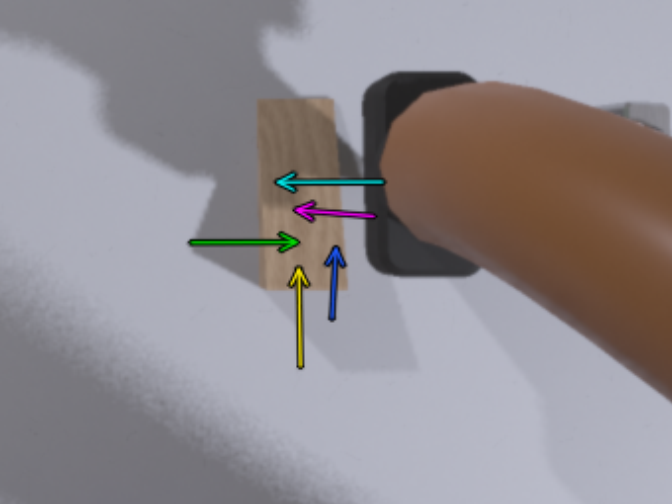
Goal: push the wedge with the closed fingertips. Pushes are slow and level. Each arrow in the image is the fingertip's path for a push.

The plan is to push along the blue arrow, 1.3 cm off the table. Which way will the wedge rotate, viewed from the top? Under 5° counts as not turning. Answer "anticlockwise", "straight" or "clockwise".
anticlockwise
